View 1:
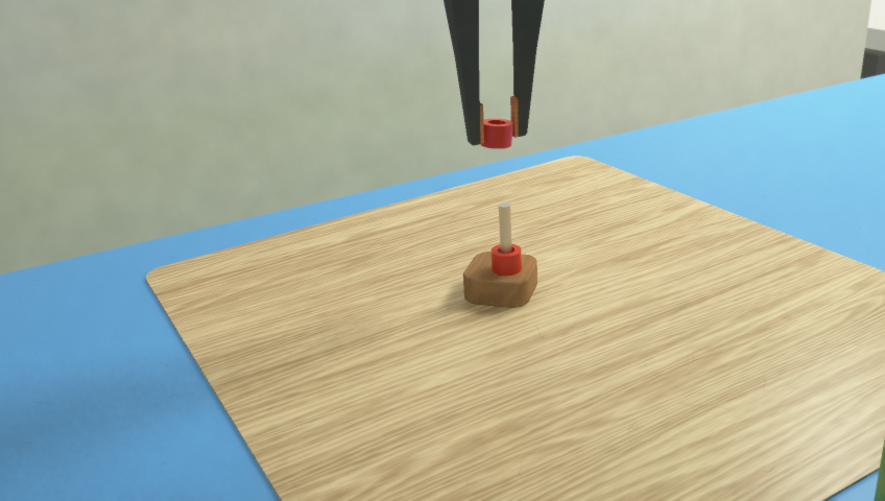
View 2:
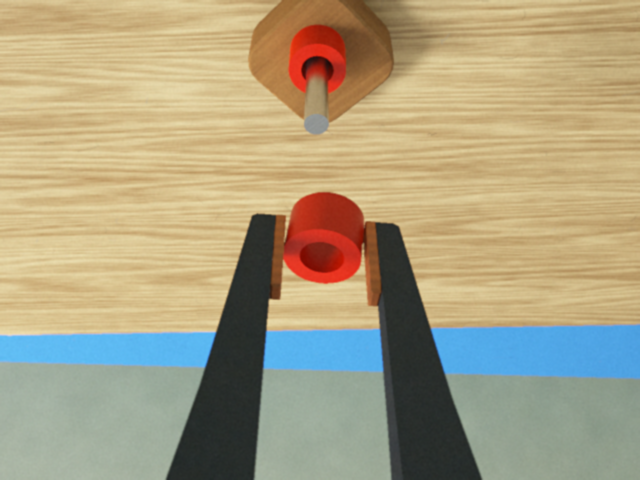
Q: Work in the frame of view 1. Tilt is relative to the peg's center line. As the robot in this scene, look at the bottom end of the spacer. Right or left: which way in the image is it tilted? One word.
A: left

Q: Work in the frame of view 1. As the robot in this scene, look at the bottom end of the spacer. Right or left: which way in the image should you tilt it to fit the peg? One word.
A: right

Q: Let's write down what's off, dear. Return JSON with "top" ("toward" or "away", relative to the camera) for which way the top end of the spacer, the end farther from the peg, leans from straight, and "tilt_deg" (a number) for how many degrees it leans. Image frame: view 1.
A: {"top": "away", "tilt_deg": 3}

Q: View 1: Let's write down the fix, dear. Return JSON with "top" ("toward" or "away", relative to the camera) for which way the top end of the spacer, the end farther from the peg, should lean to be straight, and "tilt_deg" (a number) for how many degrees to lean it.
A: {"top": "toward", "tilt_deg": 3}

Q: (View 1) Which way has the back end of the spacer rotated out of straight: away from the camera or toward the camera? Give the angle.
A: Away from the camera, 3°

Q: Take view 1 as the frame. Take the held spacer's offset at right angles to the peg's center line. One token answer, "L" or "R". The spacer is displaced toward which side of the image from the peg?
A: L

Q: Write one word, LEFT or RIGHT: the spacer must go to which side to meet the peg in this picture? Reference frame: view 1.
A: RIGHT
